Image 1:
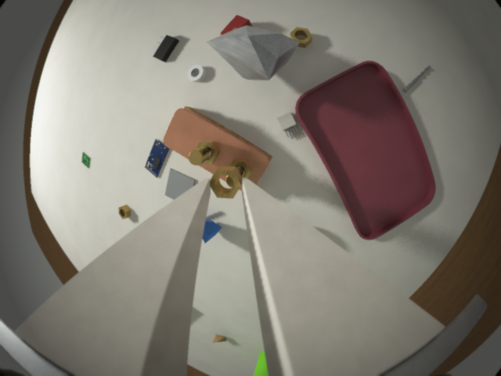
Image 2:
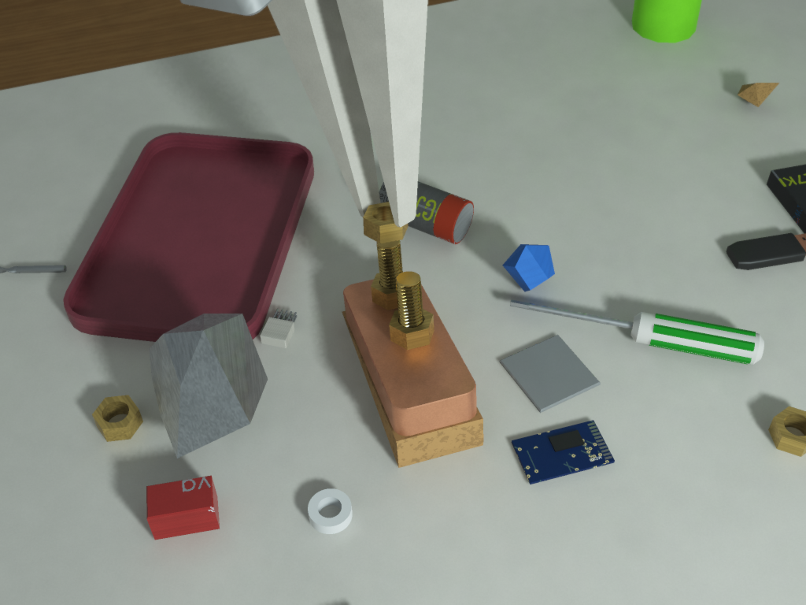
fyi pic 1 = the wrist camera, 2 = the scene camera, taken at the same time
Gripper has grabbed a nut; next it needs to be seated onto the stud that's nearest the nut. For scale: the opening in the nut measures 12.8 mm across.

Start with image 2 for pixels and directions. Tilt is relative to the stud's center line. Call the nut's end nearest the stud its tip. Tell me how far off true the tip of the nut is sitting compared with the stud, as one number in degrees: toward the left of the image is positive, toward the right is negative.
3°

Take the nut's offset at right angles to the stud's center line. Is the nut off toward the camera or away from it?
toward
